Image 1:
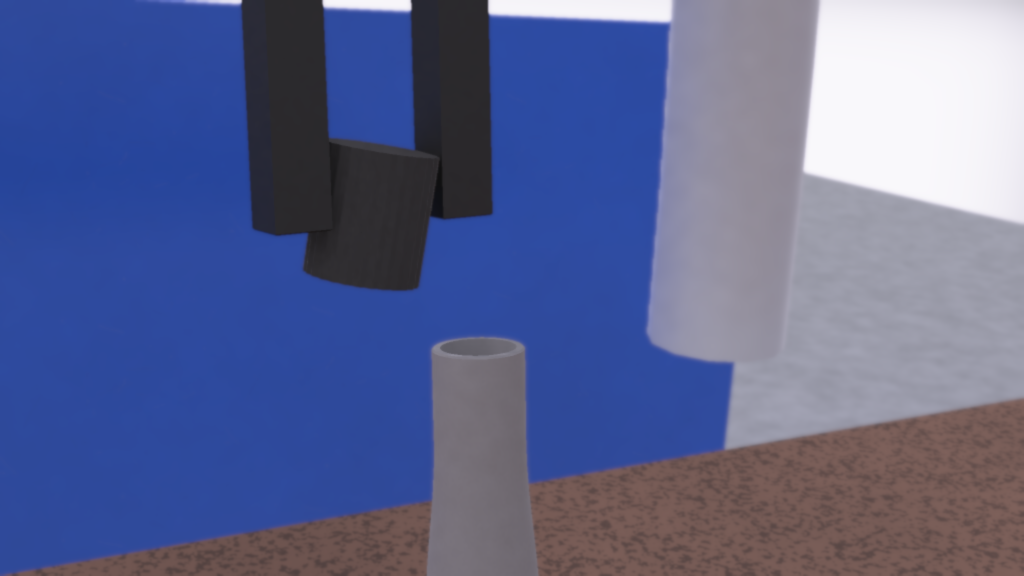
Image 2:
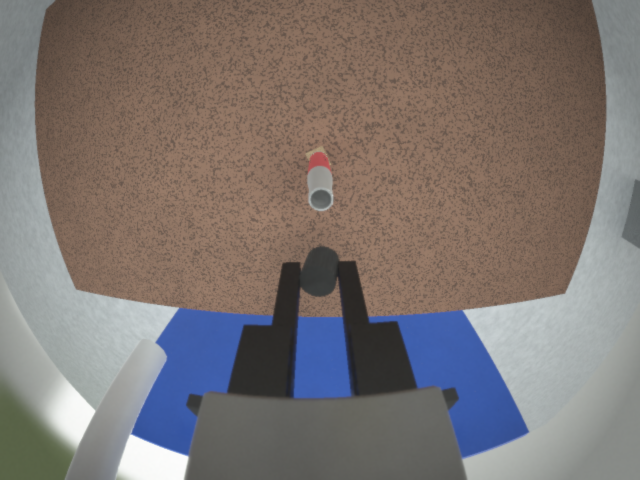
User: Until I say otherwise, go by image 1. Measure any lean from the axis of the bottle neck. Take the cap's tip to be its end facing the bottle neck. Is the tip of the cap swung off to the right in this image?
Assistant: No.
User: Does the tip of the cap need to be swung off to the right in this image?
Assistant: Yes.
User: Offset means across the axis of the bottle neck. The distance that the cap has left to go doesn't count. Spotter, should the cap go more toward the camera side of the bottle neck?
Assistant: Yes
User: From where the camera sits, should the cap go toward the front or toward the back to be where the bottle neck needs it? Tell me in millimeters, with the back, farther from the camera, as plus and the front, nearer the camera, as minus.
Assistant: -34 mm
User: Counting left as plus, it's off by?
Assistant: 19 mm
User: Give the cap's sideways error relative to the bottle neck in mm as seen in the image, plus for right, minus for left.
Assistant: -19 mm
